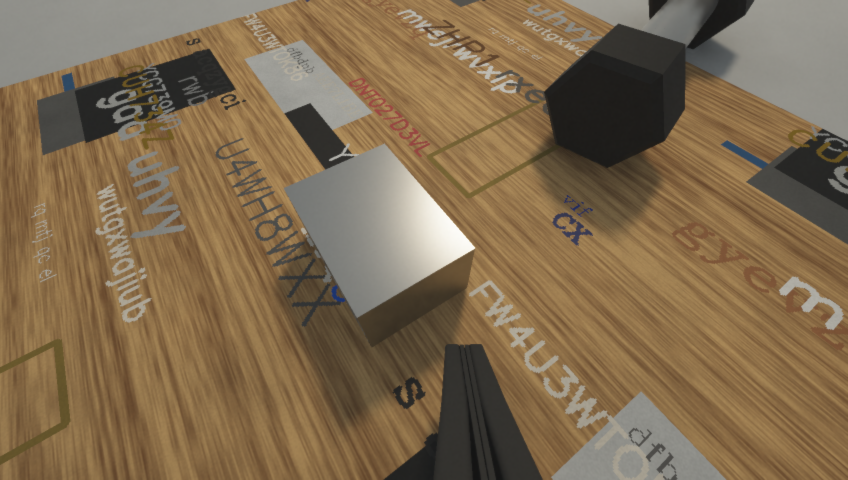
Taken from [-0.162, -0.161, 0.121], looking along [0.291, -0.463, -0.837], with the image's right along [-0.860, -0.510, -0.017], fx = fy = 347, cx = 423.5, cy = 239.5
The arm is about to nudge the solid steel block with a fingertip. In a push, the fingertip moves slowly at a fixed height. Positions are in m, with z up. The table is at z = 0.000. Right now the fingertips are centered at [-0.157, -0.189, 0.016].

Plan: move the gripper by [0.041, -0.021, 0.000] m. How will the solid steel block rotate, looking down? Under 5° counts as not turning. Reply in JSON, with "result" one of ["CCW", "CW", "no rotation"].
{"result": "no rotation"}
